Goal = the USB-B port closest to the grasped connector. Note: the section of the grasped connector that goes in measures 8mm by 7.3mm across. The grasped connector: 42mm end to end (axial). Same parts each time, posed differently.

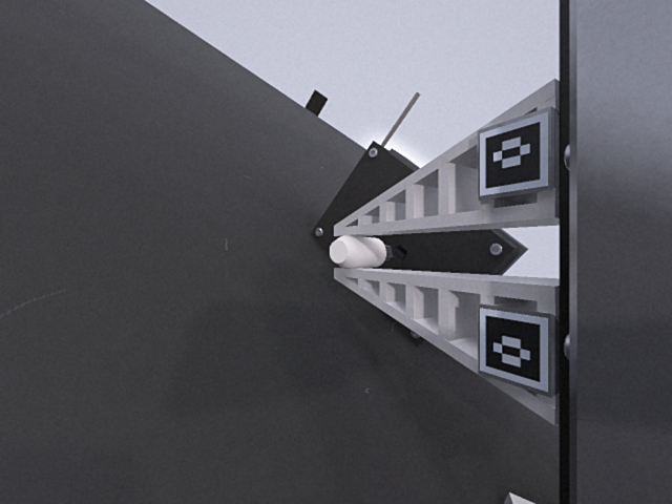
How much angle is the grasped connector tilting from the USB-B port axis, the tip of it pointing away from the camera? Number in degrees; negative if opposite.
-1

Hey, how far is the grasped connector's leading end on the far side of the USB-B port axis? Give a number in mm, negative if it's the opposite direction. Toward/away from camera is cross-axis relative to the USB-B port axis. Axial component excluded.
-0.2

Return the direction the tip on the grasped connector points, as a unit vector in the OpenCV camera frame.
[0.57, 0.02, 0.82]

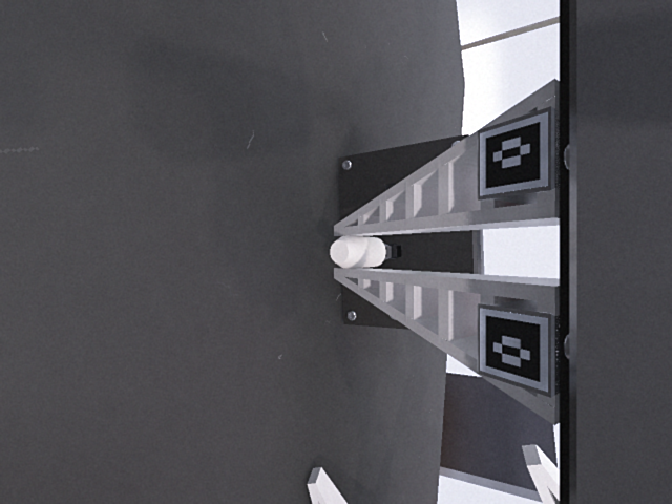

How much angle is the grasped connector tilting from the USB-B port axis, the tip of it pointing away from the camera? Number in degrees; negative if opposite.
-6

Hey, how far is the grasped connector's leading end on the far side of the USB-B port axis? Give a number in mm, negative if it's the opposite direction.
2.1

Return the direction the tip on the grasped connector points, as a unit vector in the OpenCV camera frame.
[0.55, 0.00, 0.83]

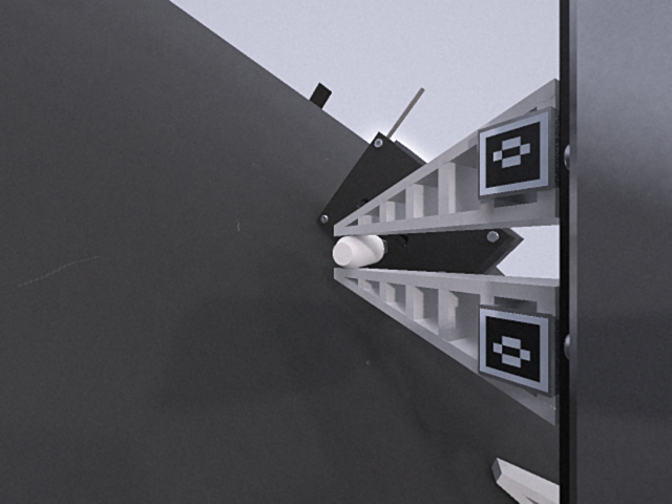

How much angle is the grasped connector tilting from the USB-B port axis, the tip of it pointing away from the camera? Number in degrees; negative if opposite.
5

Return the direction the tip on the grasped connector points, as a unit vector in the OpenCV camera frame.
[0.48, -0.08, 0.87]

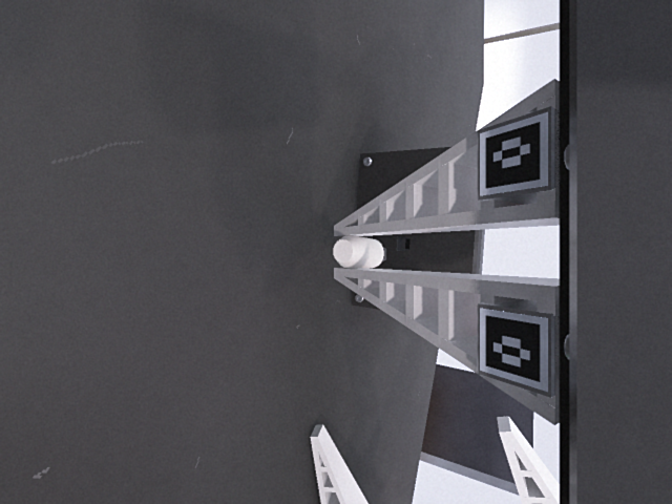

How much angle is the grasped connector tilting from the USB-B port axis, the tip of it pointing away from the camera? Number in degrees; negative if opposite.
-1

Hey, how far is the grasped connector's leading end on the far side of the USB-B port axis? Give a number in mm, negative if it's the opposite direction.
3.4

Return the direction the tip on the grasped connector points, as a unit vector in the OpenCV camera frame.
[0.47, 0.04, 0.88]

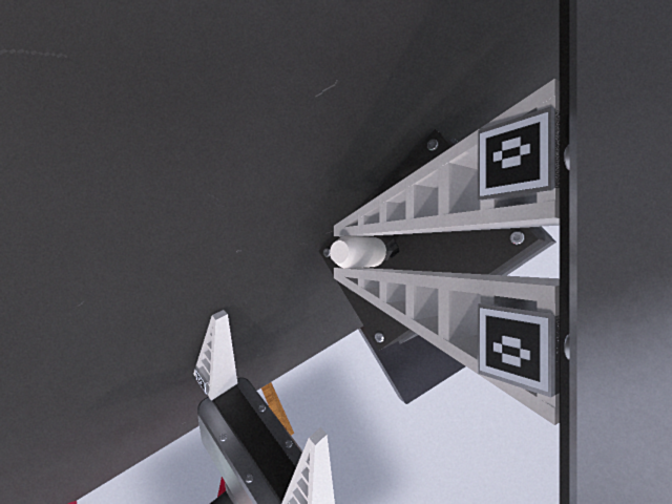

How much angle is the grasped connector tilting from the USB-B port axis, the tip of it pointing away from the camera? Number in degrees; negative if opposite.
4

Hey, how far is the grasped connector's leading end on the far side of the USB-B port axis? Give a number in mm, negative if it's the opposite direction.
-1.2

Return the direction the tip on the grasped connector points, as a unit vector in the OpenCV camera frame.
[0.55, 0.00, 0.83]

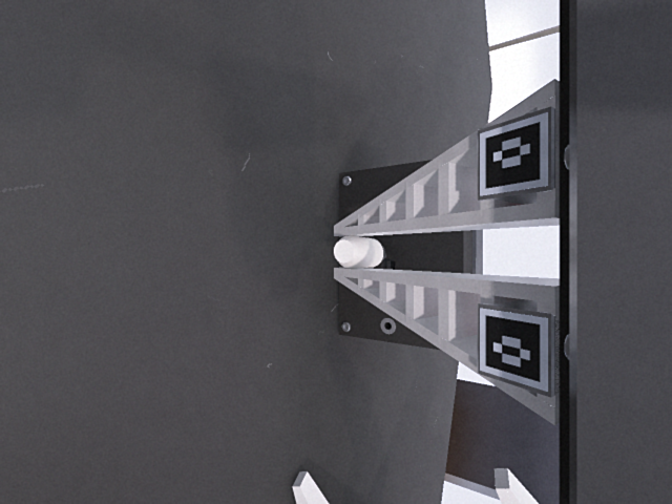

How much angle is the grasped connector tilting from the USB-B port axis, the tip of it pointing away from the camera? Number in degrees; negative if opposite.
5

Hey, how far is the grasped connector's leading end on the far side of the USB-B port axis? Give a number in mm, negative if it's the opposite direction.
0.1

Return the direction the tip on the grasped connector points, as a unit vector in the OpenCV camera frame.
[0.45, 0.02, 0.89]

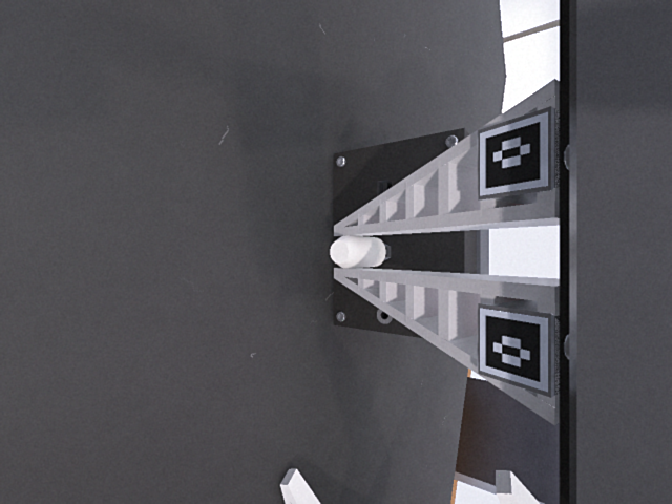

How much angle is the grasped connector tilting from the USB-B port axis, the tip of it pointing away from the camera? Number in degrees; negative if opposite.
0

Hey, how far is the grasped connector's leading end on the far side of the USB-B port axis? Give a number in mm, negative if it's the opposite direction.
0.0

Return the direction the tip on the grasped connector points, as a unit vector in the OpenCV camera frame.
[0.55, 0.00, 0.83]

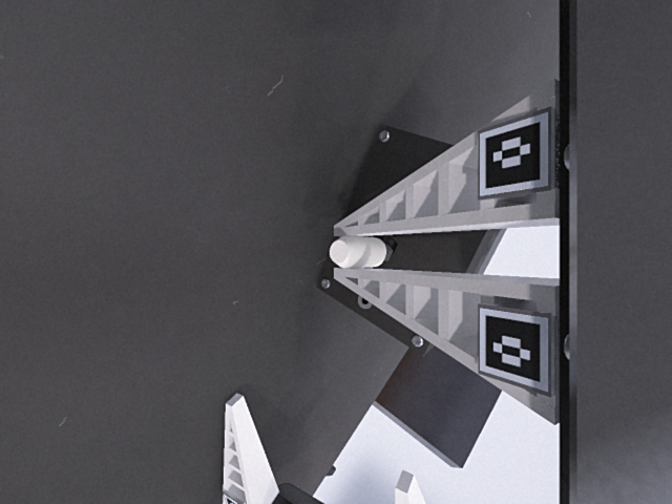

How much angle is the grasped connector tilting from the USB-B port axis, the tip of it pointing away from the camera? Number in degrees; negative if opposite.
-2

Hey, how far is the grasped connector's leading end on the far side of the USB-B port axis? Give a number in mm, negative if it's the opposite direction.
1.3

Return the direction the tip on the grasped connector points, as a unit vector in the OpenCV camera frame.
[0.56, 0.01, 0.83]
